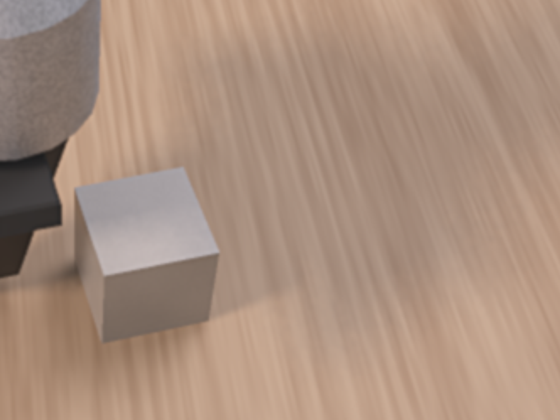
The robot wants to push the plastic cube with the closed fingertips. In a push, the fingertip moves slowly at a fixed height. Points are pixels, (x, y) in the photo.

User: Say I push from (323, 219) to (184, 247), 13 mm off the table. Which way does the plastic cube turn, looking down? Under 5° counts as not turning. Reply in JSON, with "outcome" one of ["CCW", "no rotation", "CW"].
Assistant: {"outcome": "no rotation"}
